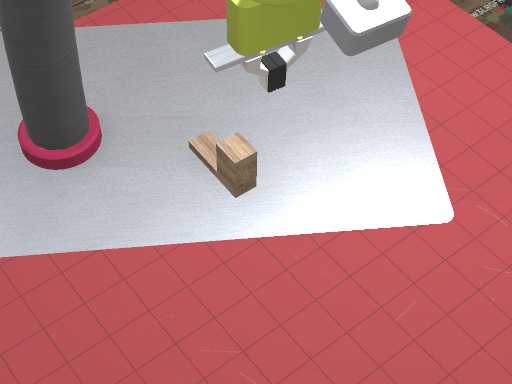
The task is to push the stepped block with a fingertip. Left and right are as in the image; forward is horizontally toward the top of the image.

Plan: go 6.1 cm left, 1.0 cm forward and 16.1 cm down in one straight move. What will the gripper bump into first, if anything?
Nothing
